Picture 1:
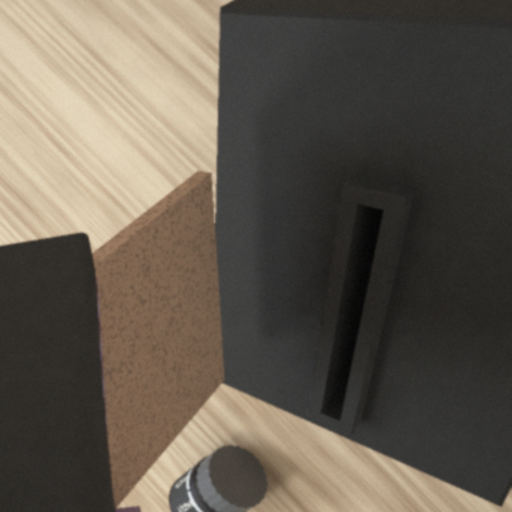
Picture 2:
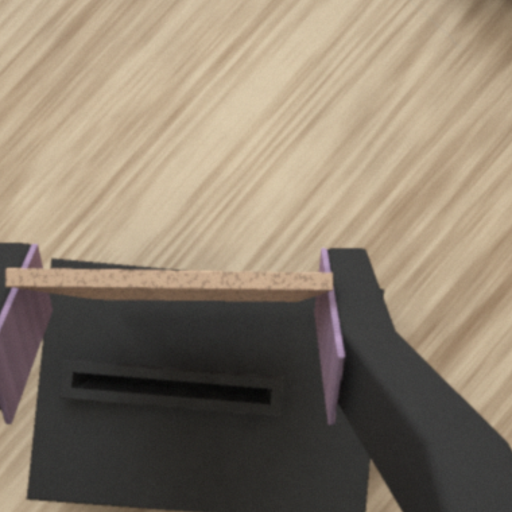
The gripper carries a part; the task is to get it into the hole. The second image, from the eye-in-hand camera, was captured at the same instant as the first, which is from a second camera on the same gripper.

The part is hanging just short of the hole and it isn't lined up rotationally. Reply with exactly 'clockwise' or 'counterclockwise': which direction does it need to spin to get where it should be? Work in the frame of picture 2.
clockwise
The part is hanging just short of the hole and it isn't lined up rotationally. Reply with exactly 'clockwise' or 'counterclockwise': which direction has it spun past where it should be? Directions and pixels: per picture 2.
counterclockwise
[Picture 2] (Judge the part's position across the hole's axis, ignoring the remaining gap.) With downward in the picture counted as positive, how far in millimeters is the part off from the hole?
-30.5 mm
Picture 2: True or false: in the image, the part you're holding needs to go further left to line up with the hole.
True
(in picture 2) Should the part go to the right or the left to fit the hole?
It should go to the left.
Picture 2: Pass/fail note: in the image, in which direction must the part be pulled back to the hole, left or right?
Left
